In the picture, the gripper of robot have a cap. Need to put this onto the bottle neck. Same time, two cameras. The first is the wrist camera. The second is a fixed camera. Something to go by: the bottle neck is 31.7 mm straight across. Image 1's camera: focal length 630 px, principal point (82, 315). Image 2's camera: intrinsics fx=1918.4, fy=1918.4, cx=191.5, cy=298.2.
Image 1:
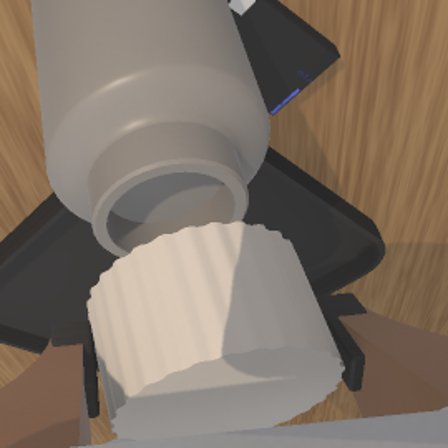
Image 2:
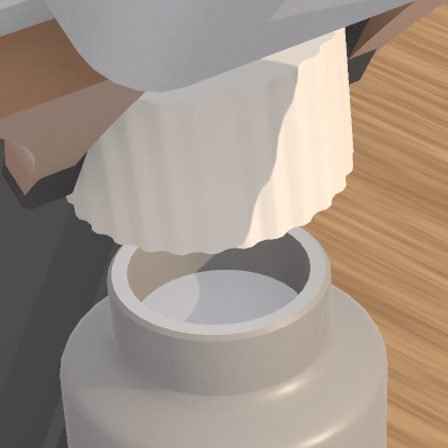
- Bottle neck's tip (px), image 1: (170, 218)
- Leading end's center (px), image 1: (190, 290)
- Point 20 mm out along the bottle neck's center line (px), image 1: (188, 301)
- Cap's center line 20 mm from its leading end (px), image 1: (220, 387)
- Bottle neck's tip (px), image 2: (218, 268)
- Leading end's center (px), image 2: (208, 165)
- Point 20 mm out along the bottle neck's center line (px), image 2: (212, 149)
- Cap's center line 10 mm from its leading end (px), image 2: (200, 103)
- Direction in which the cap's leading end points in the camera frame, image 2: [0.11, 0.77, 0.63]
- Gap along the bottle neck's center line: 17.7 mm
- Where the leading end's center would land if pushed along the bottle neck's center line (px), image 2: (213, 270)
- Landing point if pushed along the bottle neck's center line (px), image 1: (174, 217)
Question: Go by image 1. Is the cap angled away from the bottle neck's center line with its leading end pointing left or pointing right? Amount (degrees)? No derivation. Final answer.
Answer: Left, 4°
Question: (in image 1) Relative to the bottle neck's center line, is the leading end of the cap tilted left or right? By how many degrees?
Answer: Left, 4°
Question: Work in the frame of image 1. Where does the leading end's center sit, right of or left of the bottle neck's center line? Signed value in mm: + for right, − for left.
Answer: 0.8
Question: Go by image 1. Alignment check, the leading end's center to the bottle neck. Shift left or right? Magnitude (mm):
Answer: Left, 0.8 mm
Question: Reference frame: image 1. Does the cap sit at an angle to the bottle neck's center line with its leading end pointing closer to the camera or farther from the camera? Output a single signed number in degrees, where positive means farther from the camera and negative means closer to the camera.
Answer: -1
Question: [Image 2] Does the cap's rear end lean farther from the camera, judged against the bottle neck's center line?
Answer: No
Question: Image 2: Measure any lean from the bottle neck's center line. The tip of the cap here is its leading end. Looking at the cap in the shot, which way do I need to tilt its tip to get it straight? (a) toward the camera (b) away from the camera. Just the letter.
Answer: a
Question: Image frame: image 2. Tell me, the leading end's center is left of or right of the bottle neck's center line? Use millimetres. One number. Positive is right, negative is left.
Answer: -0.7
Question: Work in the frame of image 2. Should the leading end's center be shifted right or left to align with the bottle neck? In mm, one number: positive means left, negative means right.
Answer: -0.7
